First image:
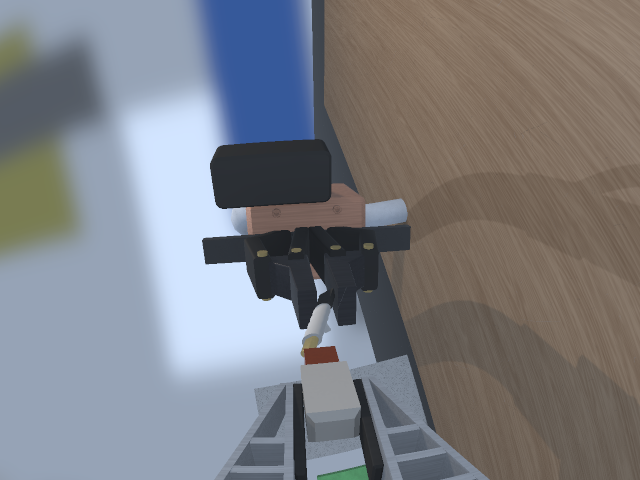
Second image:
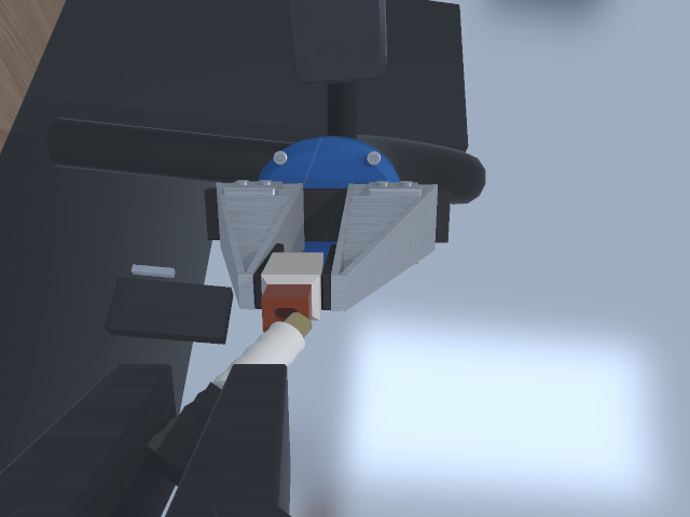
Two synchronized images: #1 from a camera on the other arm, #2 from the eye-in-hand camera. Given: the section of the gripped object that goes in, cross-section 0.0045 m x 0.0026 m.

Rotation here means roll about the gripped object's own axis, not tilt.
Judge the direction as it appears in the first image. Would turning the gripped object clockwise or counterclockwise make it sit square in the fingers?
clockwise
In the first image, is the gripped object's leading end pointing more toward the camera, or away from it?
toward
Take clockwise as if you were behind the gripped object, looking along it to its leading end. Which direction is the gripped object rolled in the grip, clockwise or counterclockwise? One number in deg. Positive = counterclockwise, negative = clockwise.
-31
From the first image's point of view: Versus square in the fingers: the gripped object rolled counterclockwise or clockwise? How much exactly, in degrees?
31° counterclockwise
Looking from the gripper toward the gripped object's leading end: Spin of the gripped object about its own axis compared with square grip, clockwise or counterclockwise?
clockwise
